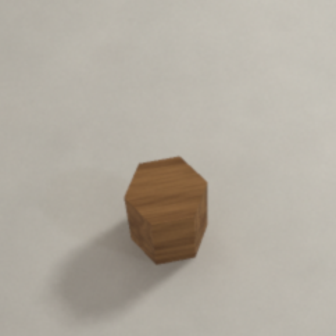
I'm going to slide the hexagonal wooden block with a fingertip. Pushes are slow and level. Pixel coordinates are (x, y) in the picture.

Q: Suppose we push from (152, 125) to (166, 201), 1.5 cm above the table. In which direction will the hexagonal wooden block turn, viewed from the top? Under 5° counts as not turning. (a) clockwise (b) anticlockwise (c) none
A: c
